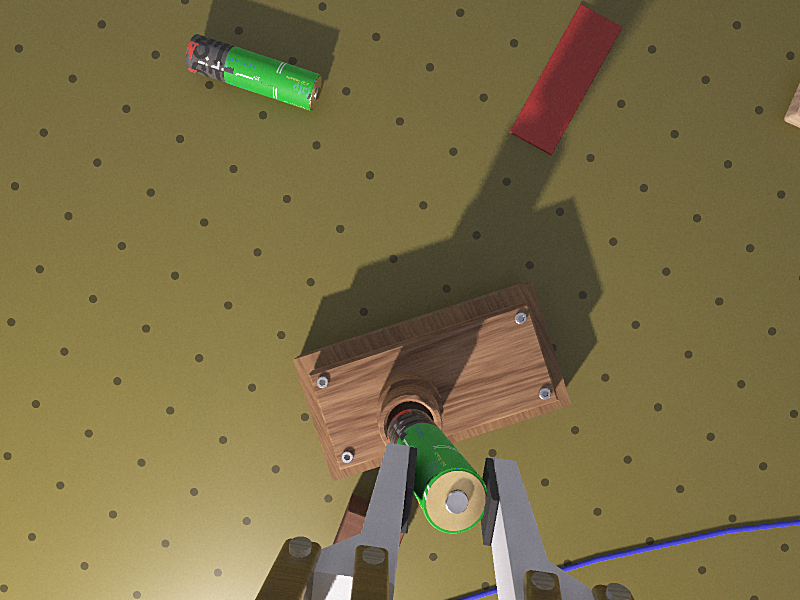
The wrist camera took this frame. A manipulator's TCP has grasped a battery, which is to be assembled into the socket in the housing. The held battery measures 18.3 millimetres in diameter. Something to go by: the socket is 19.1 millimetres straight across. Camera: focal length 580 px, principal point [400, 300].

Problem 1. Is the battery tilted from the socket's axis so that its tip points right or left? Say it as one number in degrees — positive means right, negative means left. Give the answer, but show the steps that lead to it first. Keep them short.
Tip at [411, 432]
50 mm back along its center line: [442, 480]
If it were straight, that would be at [413, 476]
The difference has a component of 29.5 px right
At about 3.41 px/mm, that's 29.5 / 3.41 = 8.7 mm
Its rear end leans asin(8.7 / 50) = 10° that way, so its tip points left
So: -10
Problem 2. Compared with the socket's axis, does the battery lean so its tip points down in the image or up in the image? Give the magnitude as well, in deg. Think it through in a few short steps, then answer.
Tip at [411, 432]
50 mm back along its center line: [442, 480]
If it were straight, that would be at [413, 476]
The difference has a component of 4.8 px down in the image
At about 3.38 px/mm, that's 4.8 / 3.38 = 1.4 mm
Its rear end leans asin(1.4 / 50) = 2° that way, so its tip points up in the image
So: Up, 2 deg
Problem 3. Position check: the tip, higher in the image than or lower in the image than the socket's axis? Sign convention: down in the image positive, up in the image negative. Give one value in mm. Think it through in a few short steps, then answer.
Tip at [411, 432], socket at [410, 425]
Gap along the axis ≈ 9.4 mm
Pushed straight in, it lands at [410, 426]
Its miss has a component of 0.7 px down in the image
Scale that way ≈ 2.51 px/mm
Offset = 0.7 / 2.51 = 0.3 mm
So: 0.3
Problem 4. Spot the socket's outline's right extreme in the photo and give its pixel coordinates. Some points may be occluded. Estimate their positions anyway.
[434, 425]
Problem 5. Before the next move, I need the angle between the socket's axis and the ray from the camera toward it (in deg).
14 deg
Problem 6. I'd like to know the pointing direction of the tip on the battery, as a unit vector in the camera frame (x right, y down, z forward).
[-0.17, -0.06, 0.98]
